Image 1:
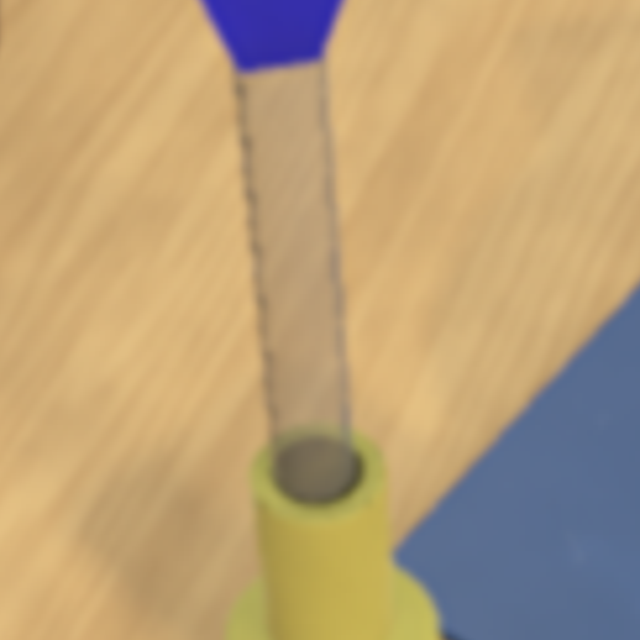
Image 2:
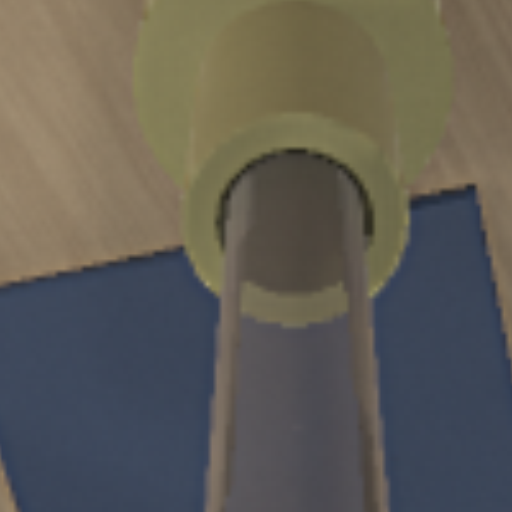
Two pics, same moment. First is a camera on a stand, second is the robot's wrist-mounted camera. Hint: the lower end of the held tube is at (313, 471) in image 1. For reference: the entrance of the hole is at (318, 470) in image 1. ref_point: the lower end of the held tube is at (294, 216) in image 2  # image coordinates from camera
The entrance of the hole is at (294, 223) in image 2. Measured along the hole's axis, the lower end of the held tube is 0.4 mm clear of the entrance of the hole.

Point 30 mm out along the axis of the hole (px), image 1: (304, 308)
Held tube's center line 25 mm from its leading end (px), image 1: (302, 337)
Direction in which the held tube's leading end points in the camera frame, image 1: [0.00, 0.63, 0.78]
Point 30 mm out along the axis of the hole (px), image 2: (296, 396)
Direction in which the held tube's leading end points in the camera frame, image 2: [-0.01, -0.47, 0.88]
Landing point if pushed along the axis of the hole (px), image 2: (294, 215)
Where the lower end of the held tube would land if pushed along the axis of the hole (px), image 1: (313, 473)
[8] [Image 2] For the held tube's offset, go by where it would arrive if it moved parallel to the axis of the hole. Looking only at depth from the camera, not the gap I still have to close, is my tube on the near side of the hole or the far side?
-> It's on the near side.
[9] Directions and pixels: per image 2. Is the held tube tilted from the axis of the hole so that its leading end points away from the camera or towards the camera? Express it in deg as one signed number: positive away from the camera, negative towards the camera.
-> 0
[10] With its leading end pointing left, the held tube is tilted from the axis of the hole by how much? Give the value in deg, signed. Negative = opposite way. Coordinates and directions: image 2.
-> 0
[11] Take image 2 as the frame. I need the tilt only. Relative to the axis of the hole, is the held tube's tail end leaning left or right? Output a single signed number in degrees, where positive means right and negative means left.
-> 0
